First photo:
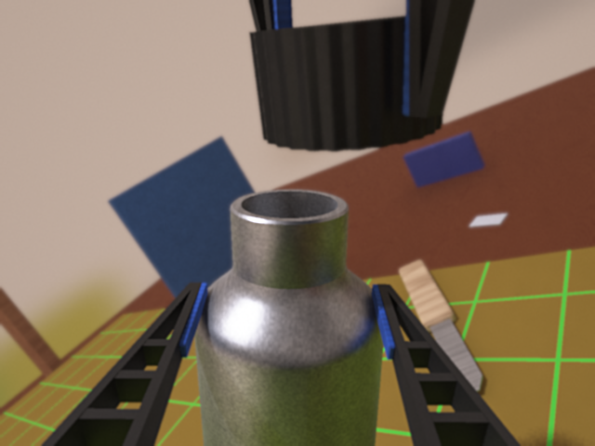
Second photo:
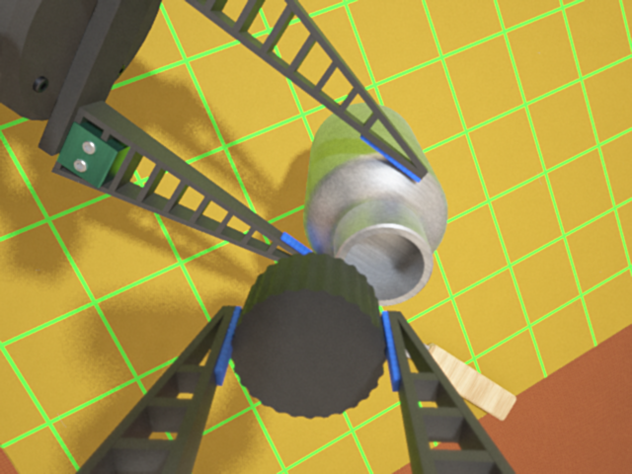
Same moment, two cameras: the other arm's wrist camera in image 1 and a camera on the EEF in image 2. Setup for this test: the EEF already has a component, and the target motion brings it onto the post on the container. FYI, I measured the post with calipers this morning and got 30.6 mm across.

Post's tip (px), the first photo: (289, 203)
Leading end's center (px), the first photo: (350, 127)
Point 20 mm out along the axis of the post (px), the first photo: (289, 124)
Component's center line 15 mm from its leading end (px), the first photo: (346, 48)
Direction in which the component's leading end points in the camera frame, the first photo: [0.09, 0.91, 0.41]
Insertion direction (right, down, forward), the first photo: [-0.01, 0.95, 0.32]
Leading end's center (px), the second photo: (312, 312)
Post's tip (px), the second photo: (383, 268)
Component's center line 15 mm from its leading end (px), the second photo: (308, 346)
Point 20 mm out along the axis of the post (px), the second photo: (391, 309)
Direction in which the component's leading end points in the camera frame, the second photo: [0.05, -0.37, 0.93]
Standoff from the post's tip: 2.1 cm
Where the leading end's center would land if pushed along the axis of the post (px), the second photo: (314, 268)
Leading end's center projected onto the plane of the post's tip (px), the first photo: (345, 225)
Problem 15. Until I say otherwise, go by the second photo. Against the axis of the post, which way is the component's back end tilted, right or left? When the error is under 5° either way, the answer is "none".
none
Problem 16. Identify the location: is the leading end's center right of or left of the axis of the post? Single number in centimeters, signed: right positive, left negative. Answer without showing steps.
-2.1
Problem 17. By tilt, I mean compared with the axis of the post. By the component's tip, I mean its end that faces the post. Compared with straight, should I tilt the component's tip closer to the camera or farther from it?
Closer to the camera.
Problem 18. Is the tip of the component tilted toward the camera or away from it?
away
